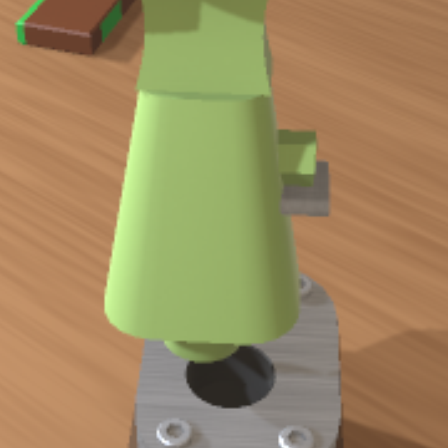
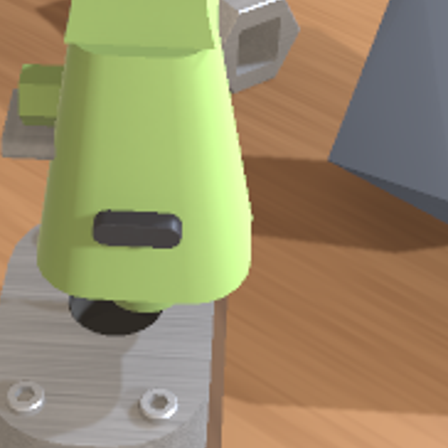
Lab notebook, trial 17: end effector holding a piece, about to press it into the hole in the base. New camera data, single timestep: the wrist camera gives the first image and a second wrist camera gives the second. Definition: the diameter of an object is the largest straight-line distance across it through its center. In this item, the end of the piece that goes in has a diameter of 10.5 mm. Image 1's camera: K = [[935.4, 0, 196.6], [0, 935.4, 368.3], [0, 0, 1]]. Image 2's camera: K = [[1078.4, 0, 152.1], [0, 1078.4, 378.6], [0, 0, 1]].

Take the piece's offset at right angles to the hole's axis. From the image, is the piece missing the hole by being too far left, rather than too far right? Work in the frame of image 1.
Yes

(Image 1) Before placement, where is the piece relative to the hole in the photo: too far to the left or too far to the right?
It's too far to the left.

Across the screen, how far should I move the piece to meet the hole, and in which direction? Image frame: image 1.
3.6 mm to the right

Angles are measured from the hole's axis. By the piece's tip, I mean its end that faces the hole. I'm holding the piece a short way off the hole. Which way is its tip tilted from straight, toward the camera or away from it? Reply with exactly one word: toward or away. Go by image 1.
toward

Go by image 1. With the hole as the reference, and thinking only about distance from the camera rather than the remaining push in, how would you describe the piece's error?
Further from the camera than the target

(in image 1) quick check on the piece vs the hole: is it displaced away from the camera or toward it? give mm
away from the camera, 1.7 mm
